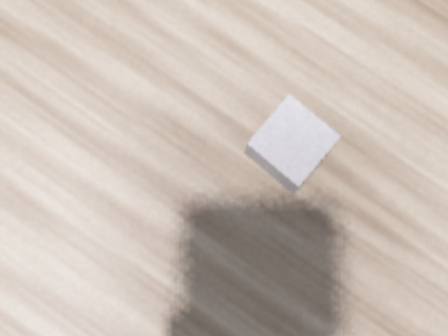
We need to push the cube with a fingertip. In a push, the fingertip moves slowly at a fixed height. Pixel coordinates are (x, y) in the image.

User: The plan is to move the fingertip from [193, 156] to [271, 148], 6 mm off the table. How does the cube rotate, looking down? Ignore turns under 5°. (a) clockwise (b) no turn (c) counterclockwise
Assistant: b

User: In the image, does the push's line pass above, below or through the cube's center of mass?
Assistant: Through it

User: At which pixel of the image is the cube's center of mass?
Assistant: [290, 145]

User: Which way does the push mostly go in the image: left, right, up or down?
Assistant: right
